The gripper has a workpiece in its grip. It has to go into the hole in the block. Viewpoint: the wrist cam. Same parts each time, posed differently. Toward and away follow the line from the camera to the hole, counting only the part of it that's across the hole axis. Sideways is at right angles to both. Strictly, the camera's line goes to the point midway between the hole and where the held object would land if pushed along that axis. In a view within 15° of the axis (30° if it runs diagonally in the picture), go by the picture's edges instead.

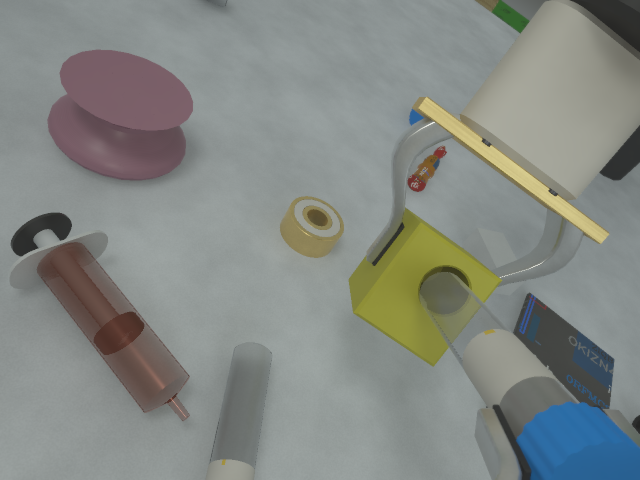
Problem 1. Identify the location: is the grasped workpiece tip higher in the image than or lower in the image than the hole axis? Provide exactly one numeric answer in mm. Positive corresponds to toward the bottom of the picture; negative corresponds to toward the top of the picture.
-0.2
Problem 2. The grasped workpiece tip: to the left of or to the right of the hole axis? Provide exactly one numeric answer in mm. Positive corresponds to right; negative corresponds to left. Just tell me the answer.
-2.1
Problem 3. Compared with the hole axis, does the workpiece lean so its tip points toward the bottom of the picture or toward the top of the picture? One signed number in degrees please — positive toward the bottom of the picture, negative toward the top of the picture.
-4
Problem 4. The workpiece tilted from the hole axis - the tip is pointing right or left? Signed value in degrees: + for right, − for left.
-4
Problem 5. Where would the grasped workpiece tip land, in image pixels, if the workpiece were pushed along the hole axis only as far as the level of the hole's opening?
[439, 290]

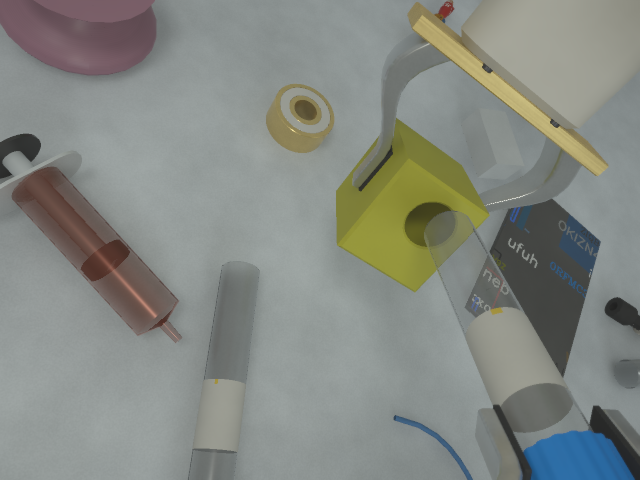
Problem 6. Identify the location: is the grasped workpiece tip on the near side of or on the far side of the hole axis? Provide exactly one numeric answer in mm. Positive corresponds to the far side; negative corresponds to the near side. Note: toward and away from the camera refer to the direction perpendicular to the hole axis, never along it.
-1.9
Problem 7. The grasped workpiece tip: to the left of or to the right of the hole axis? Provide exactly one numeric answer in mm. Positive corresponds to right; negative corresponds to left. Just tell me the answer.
5.5
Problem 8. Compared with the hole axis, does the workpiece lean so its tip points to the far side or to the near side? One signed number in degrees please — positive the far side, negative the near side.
-5
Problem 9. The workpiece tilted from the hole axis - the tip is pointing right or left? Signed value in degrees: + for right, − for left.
-3
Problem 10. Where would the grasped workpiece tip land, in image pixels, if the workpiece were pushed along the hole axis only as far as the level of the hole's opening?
[442, 217]

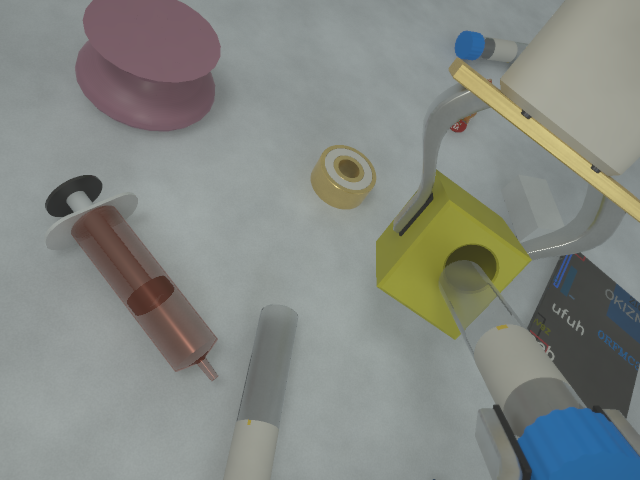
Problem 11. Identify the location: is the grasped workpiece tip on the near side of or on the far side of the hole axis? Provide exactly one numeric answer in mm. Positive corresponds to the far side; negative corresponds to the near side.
2.4
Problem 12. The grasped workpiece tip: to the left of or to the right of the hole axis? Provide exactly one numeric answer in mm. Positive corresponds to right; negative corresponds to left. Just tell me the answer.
-5.0
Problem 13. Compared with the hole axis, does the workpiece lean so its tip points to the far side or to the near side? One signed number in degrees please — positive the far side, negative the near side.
1
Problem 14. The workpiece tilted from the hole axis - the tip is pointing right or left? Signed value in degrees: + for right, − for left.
-5
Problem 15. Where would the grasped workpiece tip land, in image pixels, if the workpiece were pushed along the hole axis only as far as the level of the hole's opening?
[460, 278]

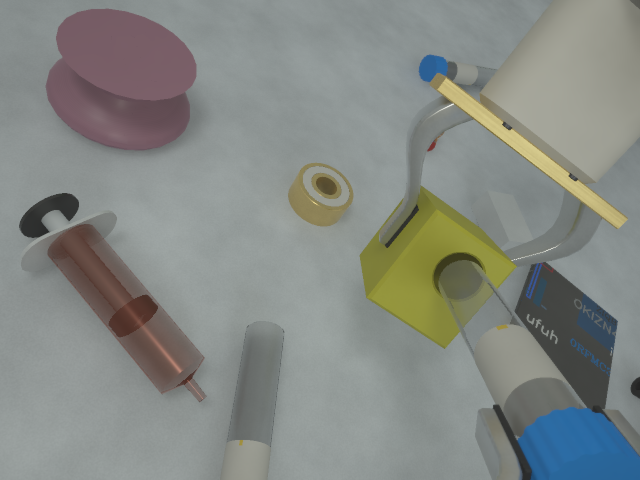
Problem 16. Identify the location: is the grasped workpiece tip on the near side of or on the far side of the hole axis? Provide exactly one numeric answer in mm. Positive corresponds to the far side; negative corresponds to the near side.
0.0
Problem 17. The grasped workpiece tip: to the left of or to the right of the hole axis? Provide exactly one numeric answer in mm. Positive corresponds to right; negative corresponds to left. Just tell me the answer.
0.0
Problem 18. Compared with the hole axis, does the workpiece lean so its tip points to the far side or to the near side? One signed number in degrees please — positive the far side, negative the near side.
0
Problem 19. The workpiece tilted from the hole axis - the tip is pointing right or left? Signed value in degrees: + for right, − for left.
0
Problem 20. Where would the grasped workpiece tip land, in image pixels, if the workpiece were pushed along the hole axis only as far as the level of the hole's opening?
[458, 277]

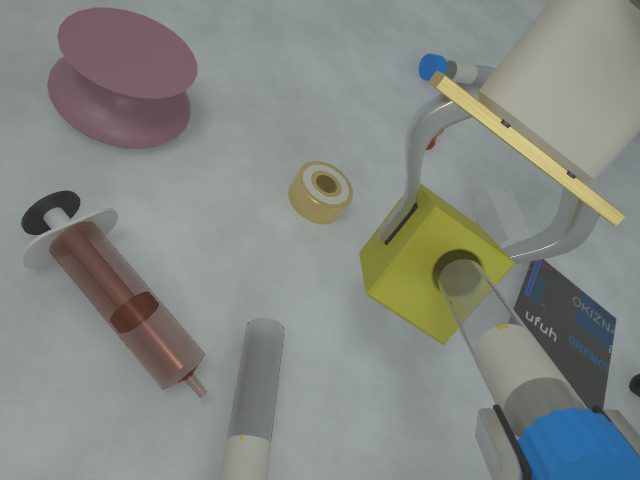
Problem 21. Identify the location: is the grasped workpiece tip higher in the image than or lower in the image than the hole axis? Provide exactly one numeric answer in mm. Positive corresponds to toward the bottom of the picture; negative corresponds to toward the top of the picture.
0.2
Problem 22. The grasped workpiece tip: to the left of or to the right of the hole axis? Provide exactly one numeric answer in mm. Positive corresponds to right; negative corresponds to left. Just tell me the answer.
0.1
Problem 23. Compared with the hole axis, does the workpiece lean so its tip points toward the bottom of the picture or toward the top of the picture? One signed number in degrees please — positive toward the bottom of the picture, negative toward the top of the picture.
0
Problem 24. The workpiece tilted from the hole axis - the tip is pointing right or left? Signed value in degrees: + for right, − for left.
0
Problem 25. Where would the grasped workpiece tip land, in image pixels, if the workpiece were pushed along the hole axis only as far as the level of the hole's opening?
[457, 274]
